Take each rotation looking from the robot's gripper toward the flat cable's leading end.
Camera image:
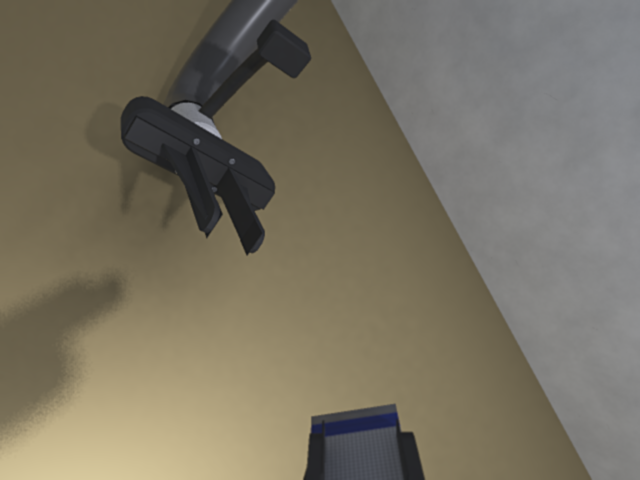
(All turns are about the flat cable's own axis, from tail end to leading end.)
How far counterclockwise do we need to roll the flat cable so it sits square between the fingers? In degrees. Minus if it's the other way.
-9

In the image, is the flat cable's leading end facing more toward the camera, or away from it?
Away

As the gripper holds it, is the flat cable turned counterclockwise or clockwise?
Counterclockwise
